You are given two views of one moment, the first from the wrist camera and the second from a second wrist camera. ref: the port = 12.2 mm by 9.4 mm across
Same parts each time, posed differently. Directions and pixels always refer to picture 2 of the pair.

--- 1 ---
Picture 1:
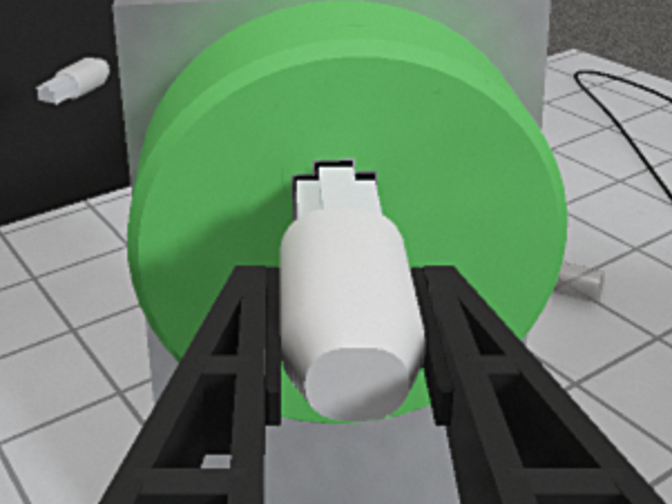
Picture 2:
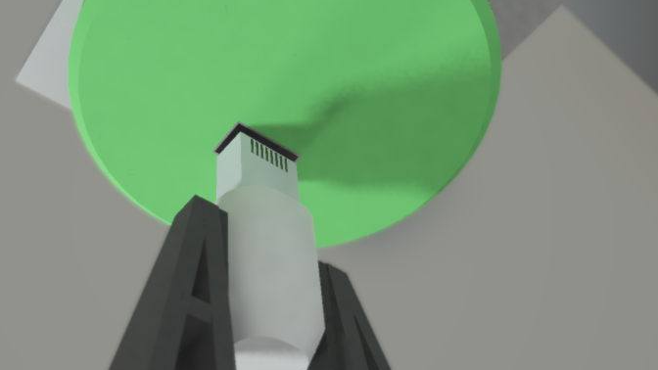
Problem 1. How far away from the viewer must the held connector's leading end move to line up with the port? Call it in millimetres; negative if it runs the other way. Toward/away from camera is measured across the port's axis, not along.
-0.1
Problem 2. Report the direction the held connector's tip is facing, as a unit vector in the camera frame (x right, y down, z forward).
[0.00, -0.69, 0.73]
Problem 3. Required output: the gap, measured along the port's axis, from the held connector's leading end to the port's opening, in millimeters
1.3 mm

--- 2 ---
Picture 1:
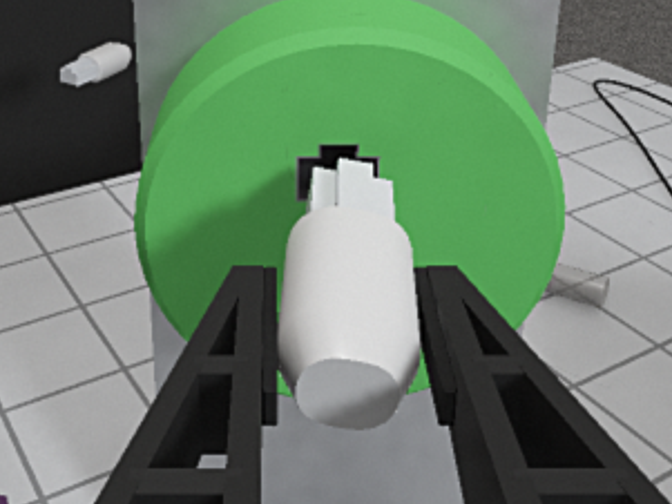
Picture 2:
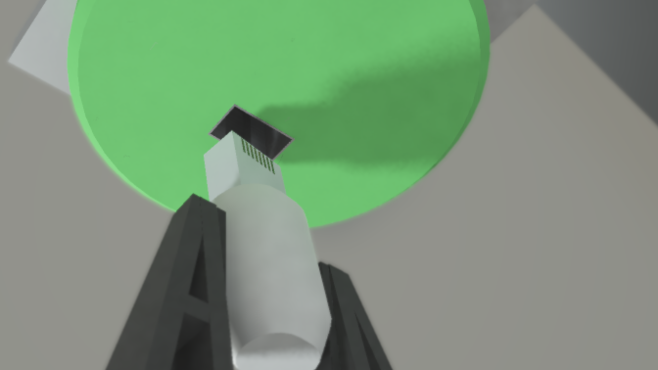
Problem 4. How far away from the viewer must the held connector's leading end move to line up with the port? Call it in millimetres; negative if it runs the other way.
0.0
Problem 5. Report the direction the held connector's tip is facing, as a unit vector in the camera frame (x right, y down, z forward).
[-0.10, -0.68, 0.73]
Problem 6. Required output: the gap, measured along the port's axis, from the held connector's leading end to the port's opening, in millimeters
6.1 mm

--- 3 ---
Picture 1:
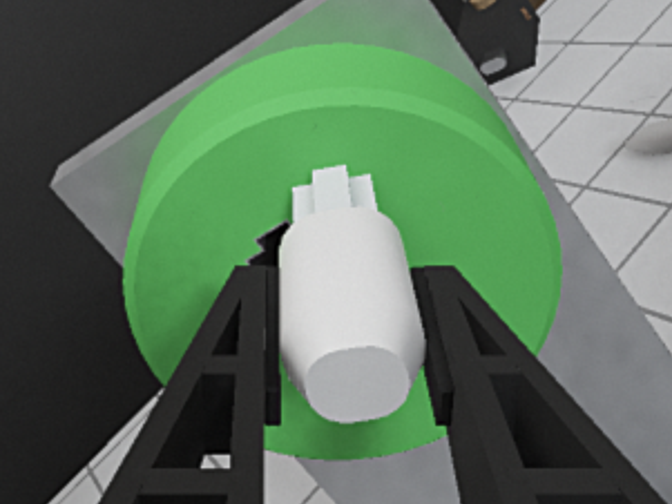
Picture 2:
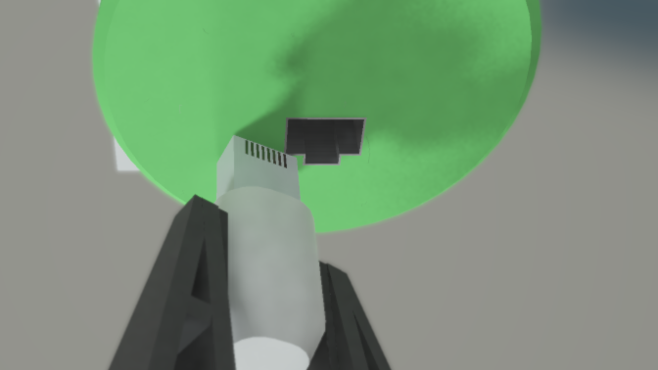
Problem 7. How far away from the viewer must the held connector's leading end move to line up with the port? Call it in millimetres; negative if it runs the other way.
-3.4
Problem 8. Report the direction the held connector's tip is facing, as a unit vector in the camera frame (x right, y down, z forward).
[0.00, -0.69, 0.73]
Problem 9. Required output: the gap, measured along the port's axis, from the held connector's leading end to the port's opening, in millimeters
0.1 mm

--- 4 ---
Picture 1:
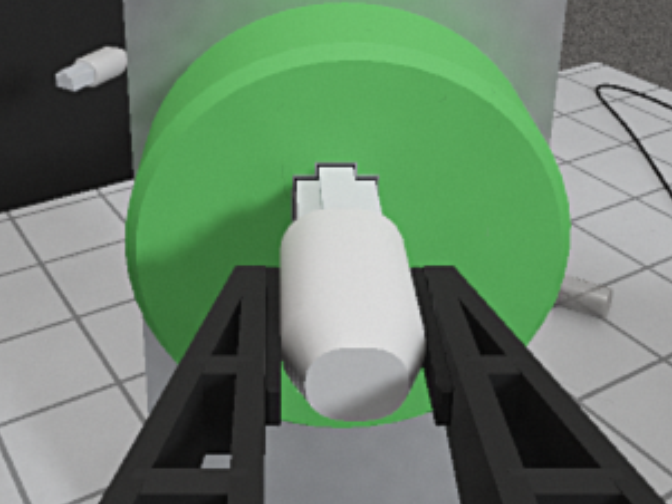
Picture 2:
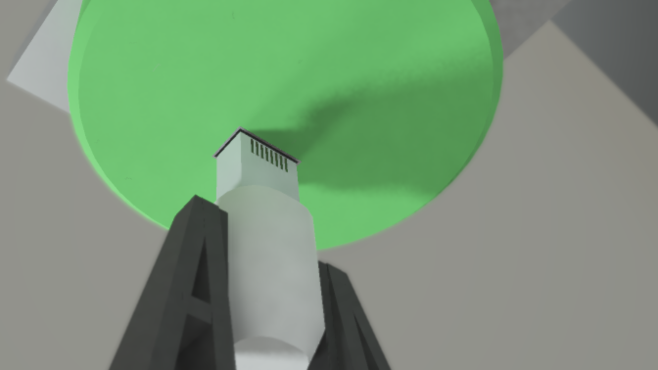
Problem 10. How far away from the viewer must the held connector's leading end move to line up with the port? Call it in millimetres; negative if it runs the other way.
0.0
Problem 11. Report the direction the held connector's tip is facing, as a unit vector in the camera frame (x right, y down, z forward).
[0.00, -0.69, 0.73]
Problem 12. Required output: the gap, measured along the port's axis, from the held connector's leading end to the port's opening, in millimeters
0.1 mm

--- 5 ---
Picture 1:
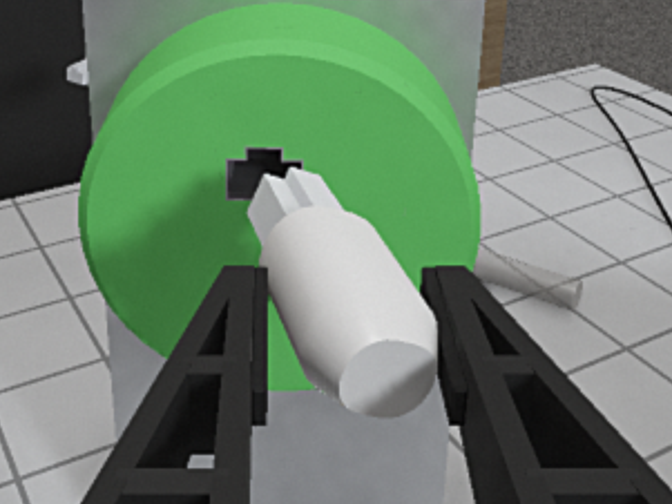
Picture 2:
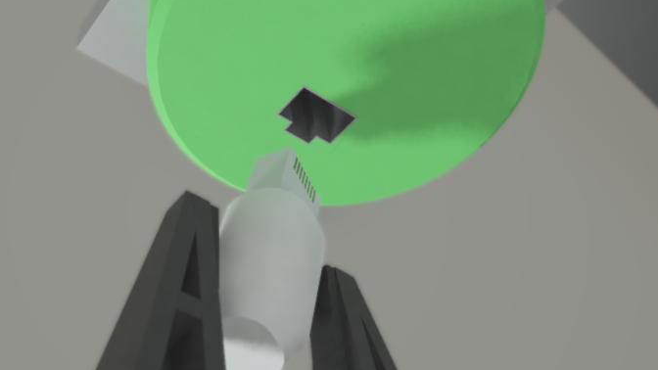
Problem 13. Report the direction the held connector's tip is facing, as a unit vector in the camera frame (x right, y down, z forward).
[0.20, -0.57, 0.80]
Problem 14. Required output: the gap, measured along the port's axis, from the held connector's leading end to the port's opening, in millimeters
15.6 mm

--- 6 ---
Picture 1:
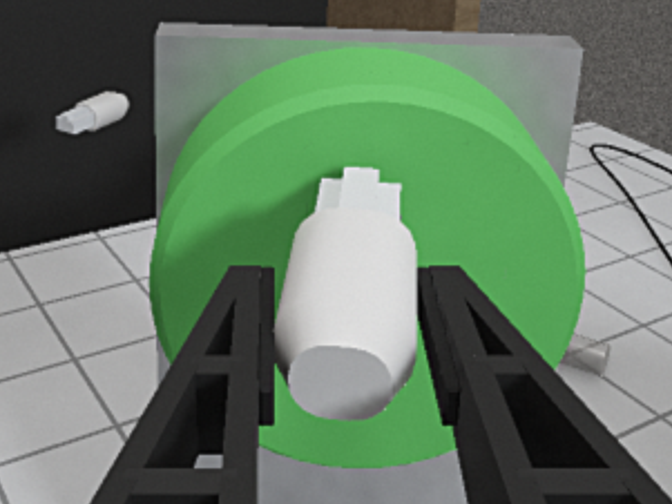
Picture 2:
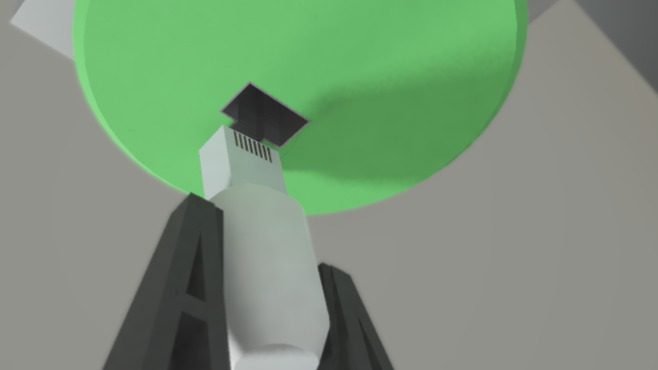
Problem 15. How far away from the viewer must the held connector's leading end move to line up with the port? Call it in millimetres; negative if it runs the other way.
-5.8
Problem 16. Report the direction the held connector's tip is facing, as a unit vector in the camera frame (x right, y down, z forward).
[-0.11, -0.74, 0.66]
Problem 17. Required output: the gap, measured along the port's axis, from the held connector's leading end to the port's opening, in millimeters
1.8 mm
